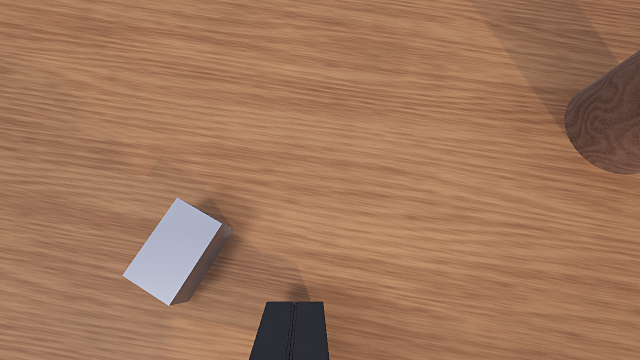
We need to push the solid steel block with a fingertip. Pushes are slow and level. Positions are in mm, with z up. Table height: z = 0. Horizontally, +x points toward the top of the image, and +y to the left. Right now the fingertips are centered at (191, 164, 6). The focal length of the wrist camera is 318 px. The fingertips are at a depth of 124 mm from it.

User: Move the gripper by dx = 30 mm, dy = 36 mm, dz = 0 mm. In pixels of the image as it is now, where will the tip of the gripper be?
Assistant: (211, 240)

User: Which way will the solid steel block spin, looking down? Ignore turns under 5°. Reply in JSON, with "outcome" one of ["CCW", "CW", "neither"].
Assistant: {"outcome": "CCW"}
